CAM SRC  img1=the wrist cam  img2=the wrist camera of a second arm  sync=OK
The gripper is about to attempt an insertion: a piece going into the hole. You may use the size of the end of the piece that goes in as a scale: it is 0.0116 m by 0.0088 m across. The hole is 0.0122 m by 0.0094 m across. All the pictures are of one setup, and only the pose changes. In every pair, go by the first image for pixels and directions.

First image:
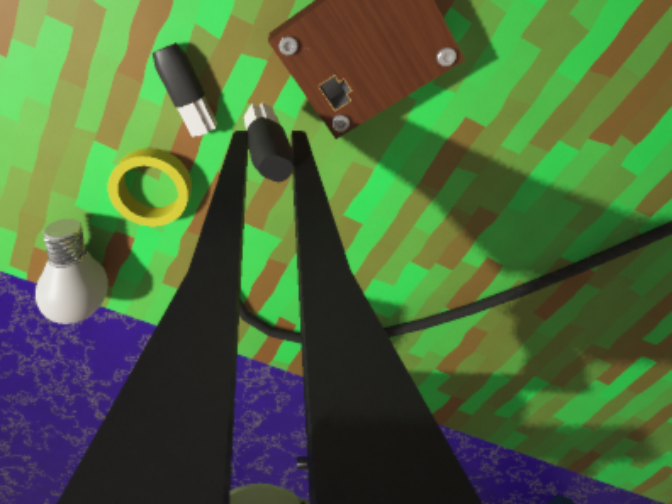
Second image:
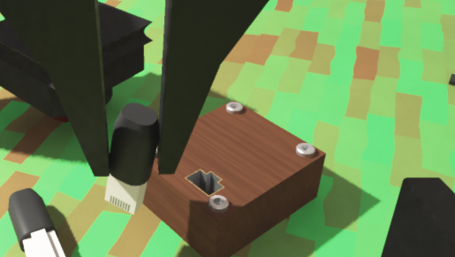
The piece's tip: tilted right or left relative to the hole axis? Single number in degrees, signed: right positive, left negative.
-8
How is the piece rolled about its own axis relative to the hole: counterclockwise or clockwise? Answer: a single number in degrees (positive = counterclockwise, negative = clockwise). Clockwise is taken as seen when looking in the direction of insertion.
25
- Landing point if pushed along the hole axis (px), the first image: (260, 115)
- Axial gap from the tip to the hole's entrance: 1.2 mm

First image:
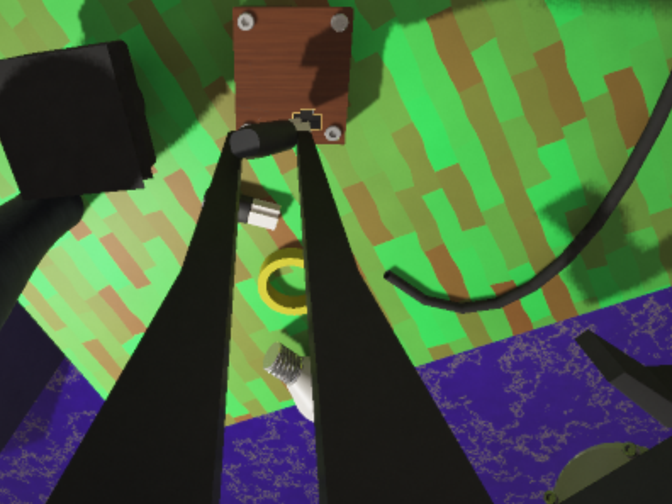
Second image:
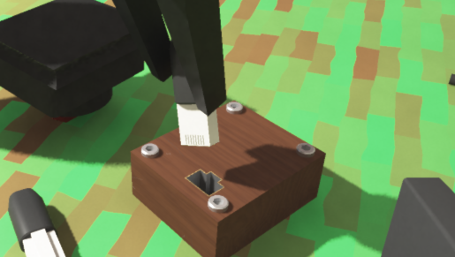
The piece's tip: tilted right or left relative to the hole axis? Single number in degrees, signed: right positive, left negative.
24
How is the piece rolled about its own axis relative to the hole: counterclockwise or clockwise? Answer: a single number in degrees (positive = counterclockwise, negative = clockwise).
17
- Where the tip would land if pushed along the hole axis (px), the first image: (298, 121)
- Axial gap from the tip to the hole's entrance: 15.5 mm

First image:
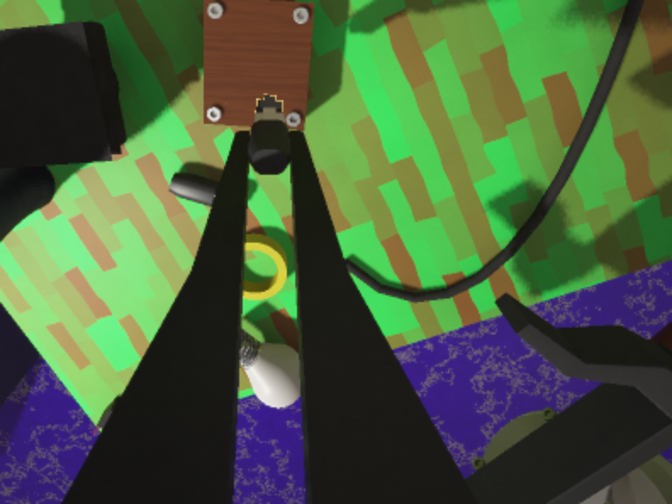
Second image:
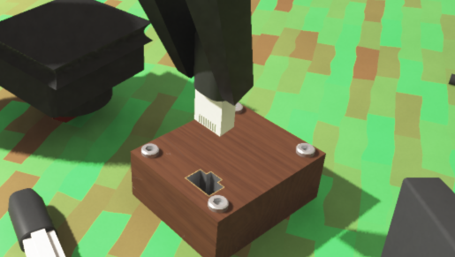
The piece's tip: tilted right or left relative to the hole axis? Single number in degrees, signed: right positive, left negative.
-4
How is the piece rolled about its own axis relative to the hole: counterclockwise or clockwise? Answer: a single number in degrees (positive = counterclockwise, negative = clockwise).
3
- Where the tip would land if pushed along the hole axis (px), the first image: (273, 106)
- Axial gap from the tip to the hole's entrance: 27.1 mm
